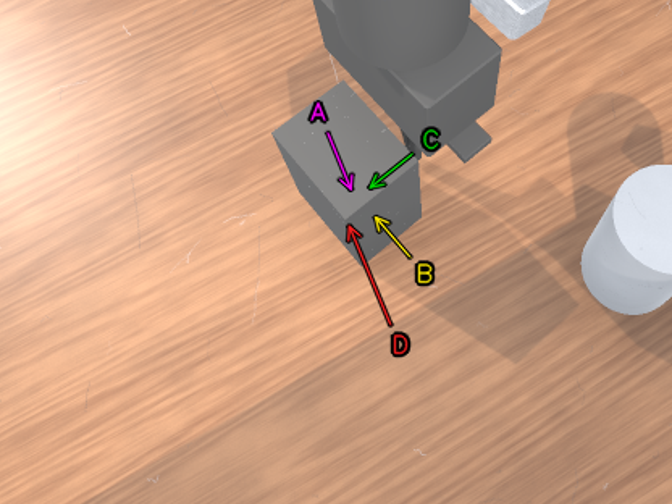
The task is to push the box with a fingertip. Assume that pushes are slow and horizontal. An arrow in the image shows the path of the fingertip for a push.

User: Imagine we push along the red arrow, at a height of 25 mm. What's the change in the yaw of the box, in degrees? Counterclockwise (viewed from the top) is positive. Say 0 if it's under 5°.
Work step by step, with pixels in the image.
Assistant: The push goes from (390, 324) to (349, 226).
In the image, it goes mostly up.
The center of mass is at (352, 178). Projected to the push's height, it's at (356, 190).
The push's line passes left of the center of mass.
Pushing up, left of the center of mass, turns it clockwise.
Answer: -11
